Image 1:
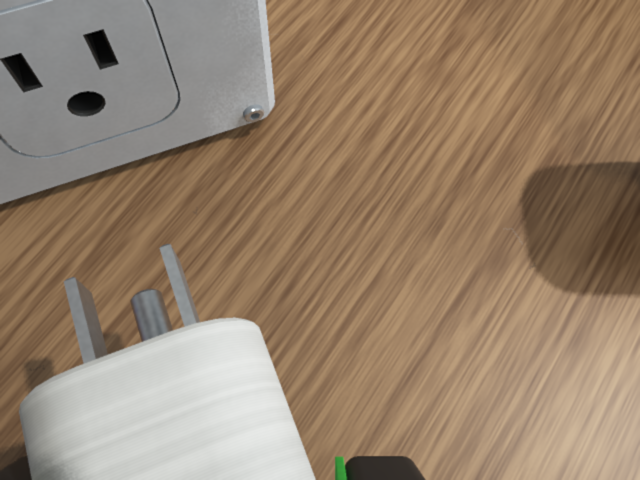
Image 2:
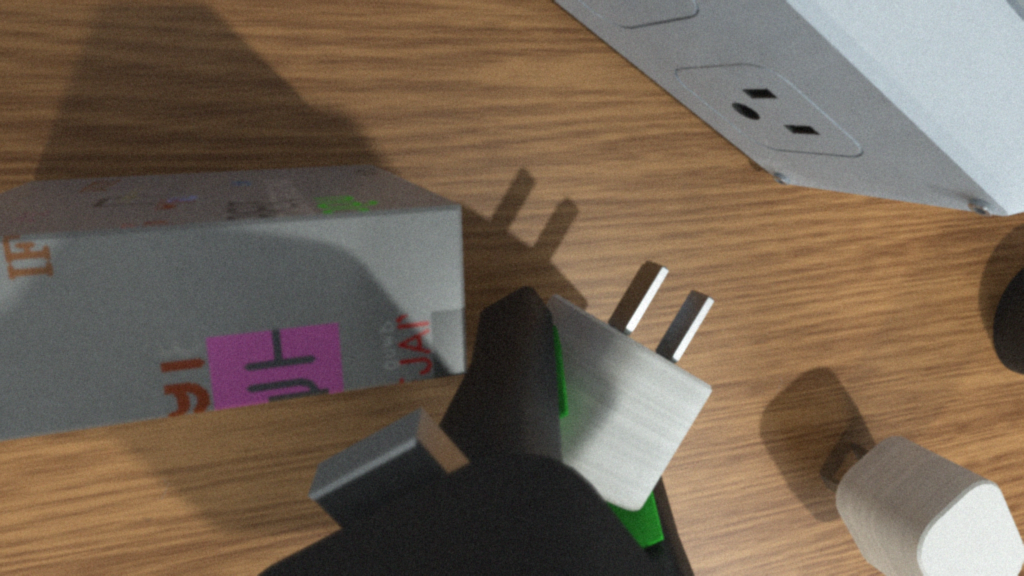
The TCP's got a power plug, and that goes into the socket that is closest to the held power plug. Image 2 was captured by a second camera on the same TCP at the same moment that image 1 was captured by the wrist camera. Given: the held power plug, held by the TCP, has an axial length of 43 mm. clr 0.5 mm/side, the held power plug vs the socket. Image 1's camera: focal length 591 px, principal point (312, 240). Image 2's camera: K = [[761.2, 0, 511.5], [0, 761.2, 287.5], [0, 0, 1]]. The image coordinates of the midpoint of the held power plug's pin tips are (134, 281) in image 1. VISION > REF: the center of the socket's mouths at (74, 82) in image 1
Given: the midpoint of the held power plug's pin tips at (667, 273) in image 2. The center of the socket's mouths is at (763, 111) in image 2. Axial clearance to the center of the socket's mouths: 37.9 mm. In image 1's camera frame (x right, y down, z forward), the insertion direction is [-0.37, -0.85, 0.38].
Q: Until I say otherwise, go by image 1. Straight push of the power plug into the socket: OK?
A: Yes. It's lined up and straight, so slide it straight in.
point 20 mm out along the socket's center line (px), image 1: (102, 179)
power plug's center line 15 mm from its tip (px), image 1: (163, 379)
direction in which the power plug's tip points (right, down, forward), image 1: [-0.37, -0.85, 0.37]
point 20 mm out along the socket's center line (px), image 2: (712, 197)
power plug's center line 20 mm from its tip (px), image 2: (616, 358)
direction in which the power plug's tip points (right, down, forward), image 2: [0.51, -0.86, -0.02]
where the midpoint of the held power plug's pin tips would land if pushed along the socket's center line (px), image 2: (764, 112)
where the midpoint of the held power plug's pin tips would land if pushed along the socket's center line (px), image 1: (76, 82)
